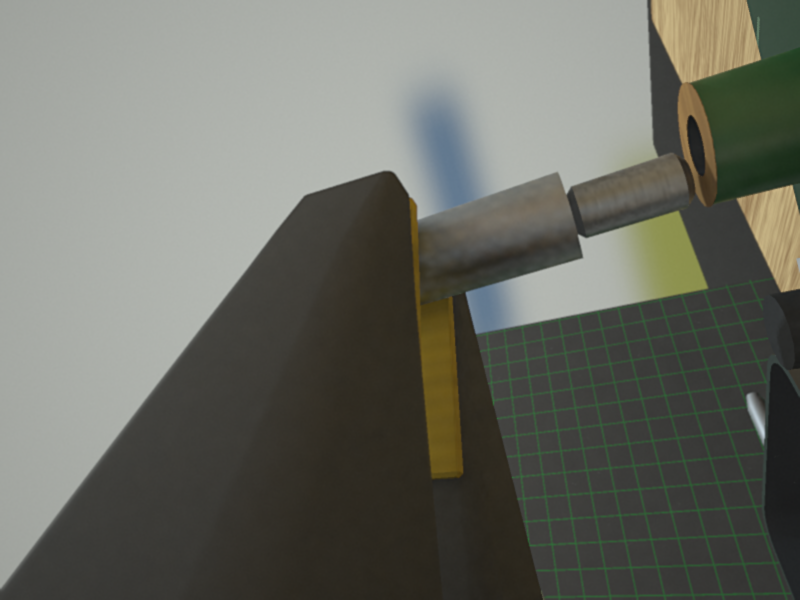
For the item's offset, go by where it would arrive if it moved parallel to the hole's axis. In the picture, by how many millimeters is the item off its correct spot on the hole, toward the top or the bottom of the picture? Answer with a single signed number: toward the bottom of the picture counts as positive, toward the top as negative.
+2.7 mm
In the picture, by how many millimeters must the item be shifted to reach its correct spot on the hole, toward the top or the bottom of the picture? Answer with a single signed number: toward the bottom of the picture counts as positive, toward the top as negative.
-2.7 mm
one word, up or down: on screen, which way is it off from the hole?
down
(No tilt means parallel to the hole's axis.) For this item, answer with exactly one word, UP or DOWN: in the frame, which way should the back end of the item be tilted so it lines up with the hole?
UP
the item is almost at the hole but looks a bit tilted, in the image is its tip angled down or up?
its tip is angled up.
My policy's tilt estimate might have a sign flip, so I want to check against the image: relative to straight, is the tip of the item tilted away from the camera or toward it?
The tip is tilted away from the camera.
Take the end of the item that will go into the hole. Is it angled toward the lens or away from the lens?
Away from the lens
